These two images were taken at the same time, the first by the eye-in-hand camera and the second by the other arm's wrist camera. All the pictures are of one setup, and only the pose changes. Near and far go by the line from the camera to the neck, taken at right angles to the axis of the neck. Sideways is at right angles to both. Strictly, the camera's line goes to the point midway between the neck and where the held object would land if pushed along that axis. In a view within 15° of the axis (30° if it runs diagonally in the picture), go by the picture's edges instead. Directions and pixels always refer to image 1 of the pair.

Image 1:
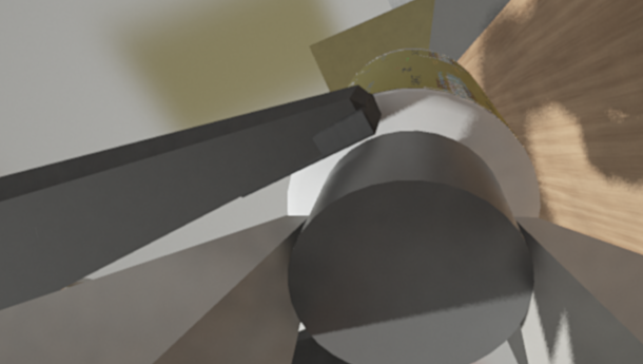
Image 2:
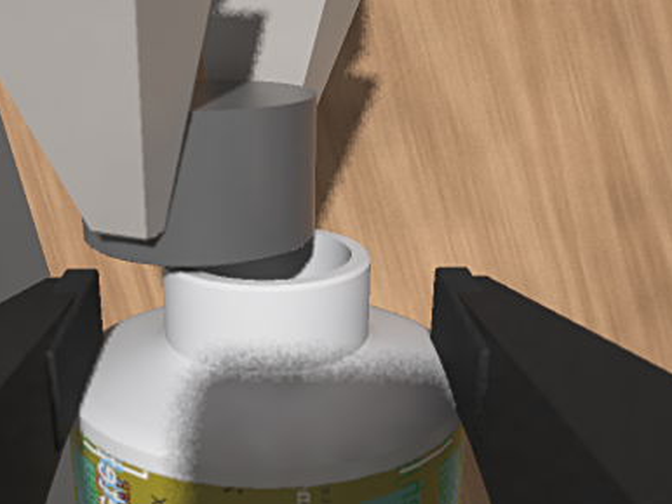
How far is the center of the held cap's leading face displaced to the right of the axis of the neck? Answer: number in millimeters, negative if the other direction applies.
-0.6
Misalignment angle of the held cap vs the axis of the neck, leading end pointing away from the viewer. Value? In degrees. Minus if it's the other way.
0.0
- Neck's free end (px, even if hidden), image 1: [413, 262]

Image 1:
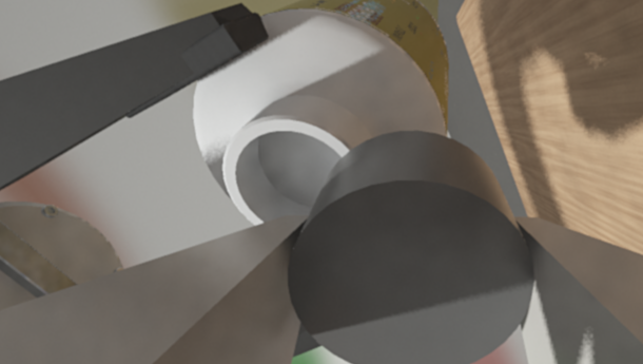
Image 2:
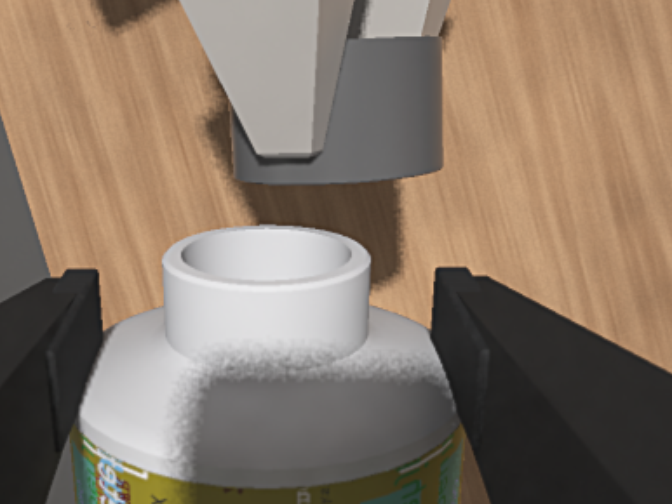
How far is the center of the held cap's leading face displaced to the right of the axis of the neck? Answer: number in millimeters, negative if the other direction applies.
26.3
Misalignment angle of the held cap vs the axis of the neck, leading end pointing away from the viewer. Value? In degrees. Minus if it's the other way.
6.9
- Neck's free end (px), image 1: [296, 188]

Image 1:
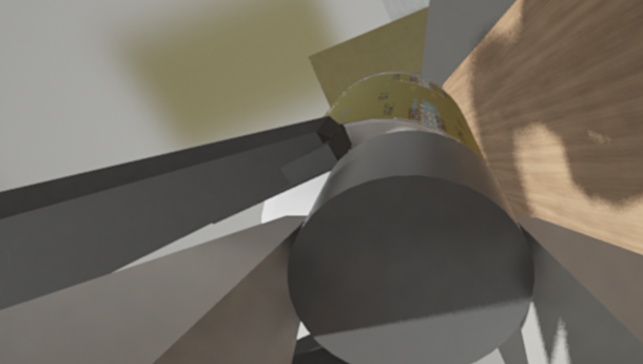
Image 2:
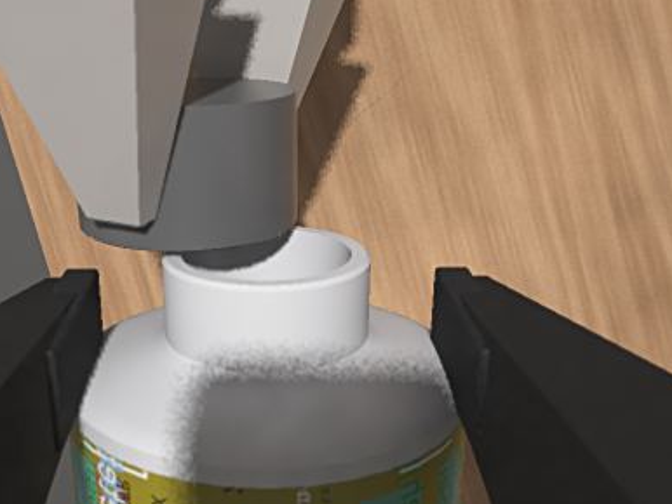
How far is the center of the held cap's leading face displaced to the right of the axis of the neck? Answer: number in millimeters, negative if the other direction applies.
6.0
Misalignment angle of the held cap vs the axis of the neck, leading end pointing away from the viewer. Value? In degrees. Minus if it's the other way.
0.2
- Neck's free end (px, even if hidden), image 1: [380, 288]
